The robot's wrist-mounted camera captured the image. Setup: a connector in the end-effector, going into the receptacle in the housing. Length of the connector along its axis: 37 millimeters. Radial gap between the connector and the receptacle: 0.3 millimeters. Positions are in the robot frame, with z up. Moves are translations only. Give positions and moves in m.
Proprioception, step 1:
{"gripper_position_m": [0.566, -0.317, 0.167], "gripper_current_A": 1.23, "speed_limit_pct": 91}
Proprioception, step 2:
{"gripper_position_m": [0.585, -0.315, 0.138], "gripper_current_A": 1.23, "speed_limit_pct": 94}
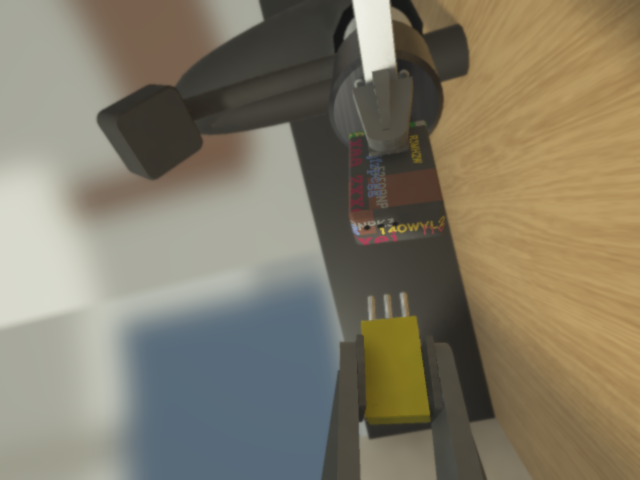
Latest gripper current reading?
1.23 A
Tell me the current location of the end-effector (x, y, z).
[0.585, -0.315, 0.138]
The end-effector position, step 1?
[0.566, -0.317, 0.167]
